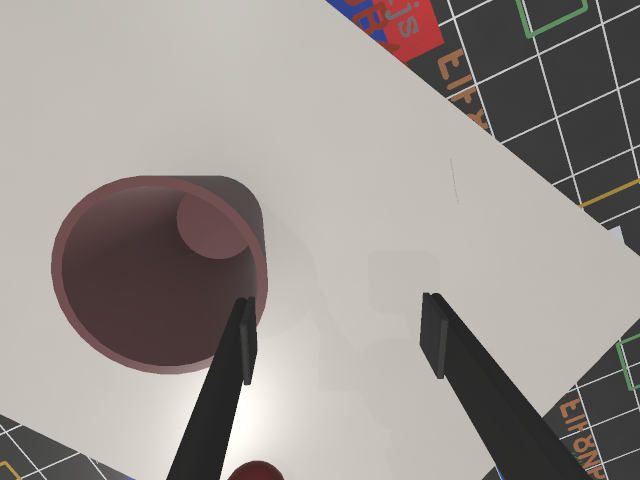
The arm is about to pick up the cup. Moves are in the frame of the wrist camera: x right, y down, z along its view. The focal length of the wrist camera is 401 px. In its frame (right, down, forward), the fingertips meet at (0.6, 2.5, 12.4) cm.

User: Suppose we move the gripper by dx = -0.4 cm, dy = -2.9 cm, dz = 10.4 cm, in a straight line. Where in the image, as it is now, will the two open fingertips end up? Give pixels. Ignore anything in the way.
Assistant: (277, 233) and (367, 231)

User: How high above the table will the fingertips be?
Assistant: 0.7 cm

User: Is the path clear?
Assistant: No.
